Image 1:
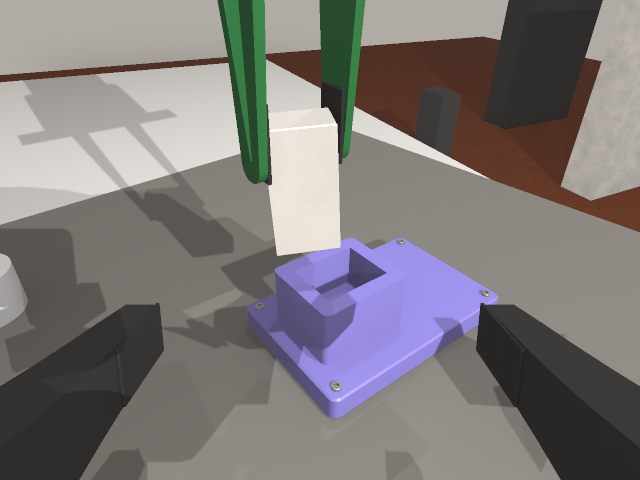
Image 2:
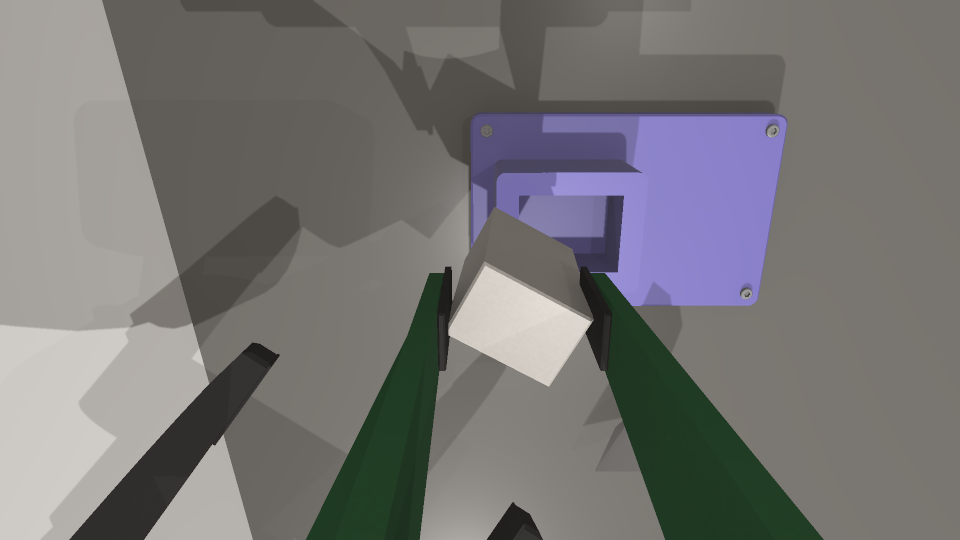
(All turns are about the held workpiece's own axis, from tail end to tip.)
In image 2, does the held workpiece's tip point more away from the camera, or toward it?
away

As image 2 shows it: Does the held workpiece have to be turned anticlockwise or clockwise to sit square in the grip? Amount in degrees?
anticlockwise, 28°
